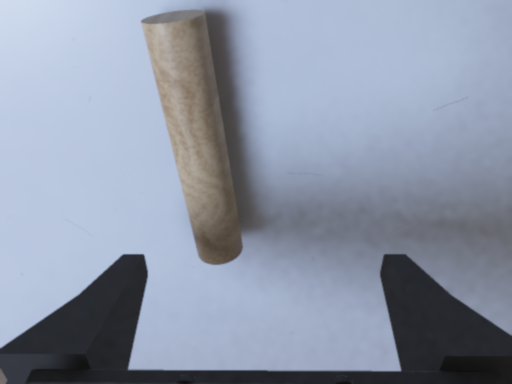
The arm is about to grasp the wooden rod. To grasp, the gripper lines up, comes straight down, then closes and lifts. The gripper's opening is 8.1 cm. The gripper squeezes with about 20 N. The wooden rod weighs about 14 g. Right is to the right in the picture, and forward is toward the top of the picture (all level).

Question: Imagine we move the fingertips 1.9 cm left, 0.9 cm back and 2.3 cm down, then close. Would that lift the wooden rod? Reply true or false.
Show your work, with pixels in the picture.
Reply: Open fingertips: (115, 240) and (315, 240)
Their height above the table: 0.8 cm
Way in: clear.
The fingers overlap it by 1.1 cm from their tips.
Width at the pads: 1.8 cm
Once gripped, the pads press on it head-on.
Weight: about 14 g
Center of mass: (200, 152), 4.2 cm horizontally from the middle of where it's gripped
The pads can hold that.
Answer: true

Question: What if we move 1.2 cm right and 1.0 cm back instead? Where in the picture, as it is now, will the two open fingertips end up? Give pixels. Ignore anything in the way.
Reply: (182, 283) and (409, 284)

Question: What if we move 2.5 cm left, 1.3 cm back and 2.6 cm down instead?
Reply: (106, 243) and (300, 243)

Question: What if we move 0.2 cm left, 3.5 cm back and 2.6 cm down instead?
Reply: (166, 280) and (349, 280)

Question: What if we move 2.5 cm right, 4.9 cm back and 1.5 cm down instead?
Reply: (228, 322) and (413, 322)

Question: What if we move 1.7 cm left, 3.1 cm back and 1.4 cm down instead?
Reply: (125, 295) and (320, 296)
